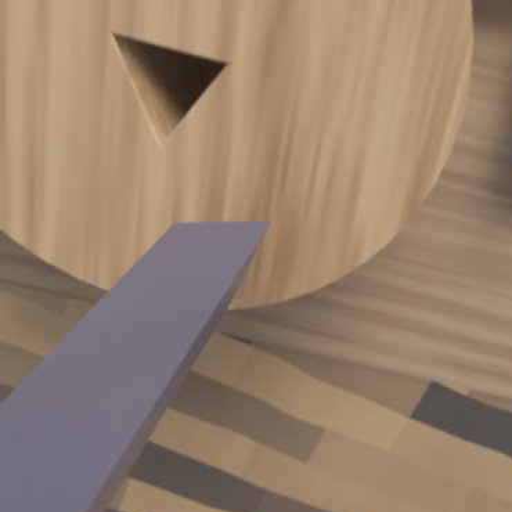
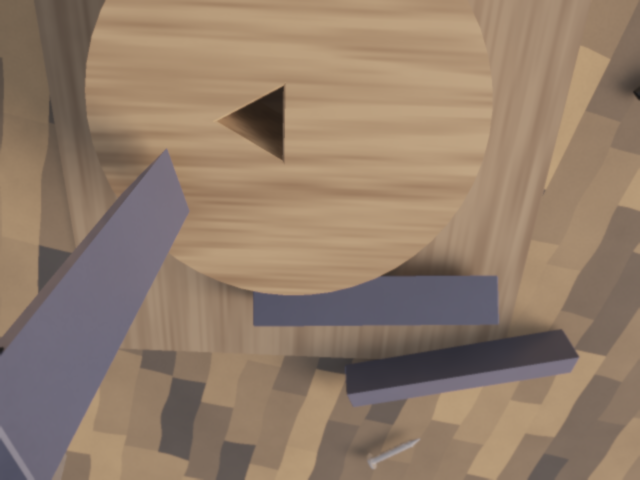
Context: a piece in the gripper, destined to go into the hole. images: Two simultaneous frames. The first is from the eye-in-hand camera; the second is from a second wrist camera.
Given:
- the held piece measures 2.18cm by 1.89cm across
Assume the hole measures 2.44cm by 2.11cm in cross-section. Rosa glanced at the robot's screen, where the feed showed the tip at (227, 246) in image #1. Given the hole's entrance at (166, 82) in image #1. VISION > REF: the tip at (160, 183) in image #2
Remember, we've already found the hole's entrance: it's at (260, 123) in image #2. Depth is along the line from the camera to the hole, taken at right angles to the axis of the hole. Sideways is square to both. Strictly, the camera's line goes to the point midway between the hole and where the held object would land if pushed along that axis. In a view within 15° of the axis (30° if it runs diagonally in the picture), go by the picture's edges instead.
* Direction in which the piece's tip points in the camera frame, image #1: [0.02, -0.46, 0.89]
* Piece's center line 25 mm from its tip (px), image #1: (194, 292)

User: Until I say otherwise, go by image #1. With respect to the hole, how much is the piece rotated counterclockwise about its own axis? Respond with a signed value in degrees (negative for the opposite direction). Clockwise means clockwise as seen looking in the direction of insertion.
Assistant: 15
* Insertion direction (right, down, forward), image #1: [0.00, -0.46, 0.89]

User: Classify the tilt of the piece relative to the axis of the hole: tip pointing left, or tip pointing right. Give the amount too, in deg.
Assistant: 1° right
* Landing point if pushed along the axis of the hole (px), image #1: (234, 235)
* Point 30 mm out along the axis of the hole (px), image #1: (115, 113)
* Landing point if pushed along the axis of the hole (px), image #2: (165, 175)
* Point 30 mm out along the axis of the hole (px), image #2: (250, 155)

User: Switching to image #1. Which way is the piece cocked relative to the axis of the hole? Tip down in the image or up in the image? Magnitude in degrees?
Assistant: 0°

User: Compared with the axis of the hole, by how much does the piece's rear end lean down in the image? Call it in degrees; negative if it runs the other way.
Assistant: 0

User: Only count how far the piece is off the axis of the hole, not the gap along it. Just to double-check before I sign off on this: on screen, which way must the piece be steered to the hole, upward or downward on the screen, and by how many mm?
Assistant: Upward, 35.2 mm
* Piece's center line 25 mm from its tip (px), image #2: (137, 216)
